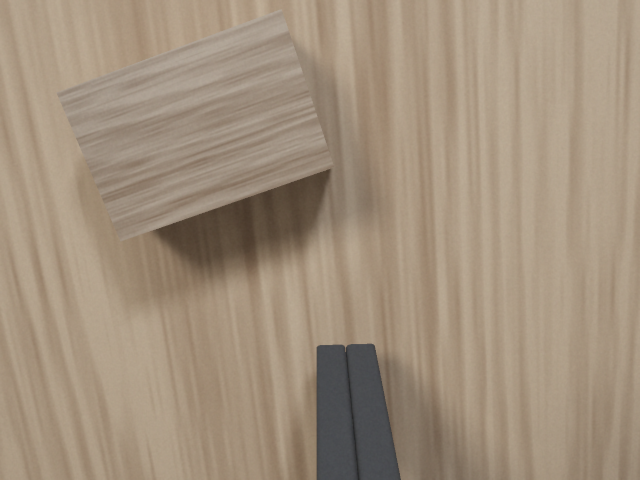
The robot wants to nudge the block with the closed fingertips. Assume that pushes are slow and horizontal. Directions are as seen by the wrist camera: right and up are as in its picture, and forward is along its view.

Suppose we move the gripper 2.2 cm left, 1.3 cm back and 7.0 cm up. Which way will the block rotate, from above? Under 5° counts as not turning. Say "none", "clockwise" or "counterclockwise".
counterclockwise

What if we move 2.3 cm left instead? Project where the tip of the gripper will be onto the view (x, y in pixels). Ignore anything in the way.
(261, 372)
